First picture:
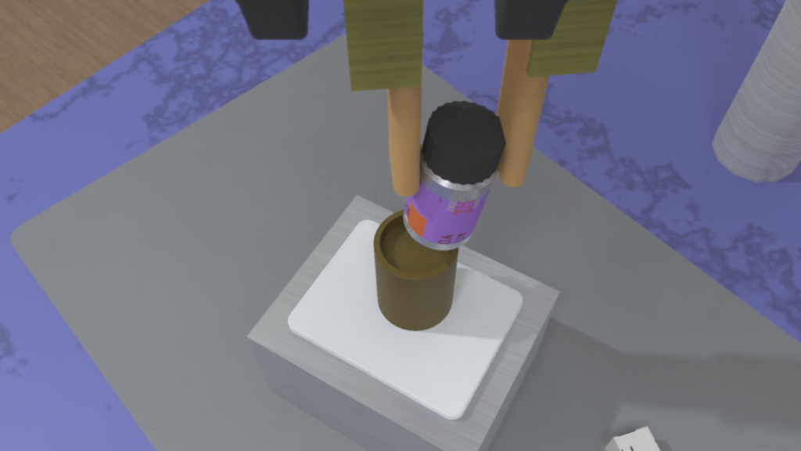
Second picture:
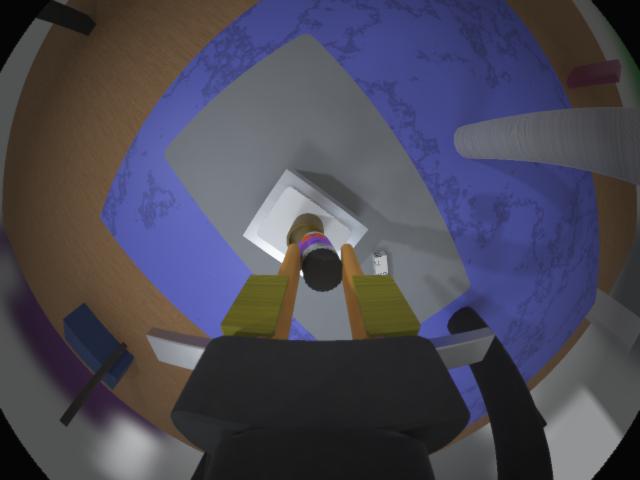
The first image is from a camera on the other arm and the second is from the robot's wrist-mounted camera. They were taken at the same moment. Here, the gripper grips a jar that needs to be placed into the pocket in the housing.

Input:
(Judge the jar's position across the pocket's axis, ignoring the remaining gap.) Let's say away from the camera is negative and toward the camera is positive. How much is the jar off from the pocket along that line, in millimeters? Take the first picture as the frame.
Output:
-0.8 mm
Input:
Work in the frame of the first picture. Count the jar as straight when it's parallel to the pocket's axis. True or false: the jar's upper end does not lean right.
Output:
false
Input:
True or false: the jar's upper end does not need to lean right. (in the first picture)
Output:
true
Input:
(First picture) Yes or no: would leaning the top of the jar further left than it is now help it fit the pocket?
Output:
yes
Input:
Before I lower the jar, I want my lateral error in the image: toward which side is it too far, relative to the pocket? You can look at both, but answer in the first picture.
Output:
The right.
